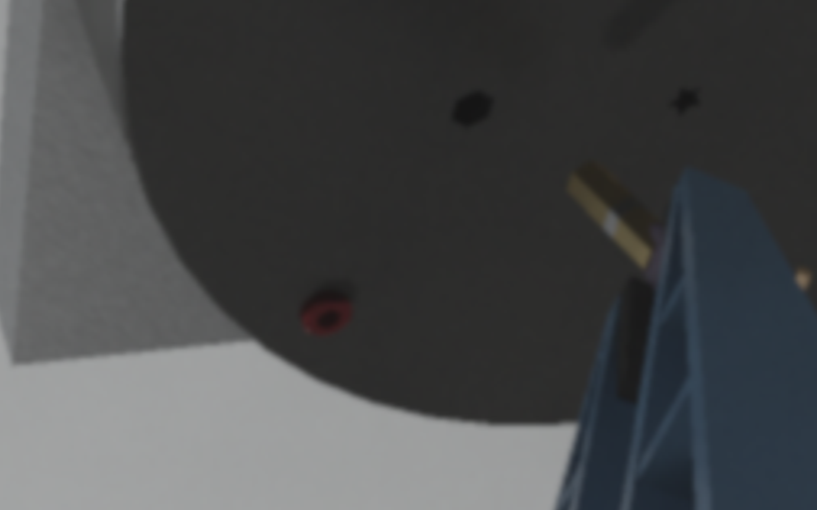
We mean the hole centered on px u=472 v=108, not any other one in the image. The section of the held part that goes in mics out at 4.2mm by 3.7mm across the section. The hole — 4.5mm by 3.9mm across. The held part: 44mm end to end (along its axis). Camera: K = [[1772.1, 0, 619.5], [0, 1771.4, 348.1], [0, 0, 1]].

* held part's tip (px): (584, 177)
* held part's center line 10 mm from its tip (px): (647, 240)
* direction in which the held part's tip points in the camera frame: [-0.58, -0.63, 0.51]
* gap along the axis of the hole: 9 mm
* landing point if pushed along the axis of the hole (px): (549, 117)

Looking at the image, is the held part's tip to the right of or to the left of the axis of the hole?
right

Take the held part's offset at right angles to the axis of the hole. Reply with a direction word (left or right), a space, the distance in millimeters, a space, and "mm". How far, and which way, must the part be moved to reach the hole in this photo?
left 6 mm

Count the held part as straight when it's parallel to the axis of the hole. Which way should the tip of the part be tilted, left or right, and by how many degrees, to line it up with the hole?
Right, 12 degrees

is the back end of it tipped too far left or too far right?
right

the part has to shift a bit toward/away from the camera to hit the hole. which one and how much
toward, 6 mm

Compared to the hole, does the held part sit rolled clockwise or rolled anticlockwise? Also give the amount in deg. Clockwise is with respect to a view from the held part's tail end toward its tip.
clockwise, 1°
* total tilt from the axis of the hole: 12°
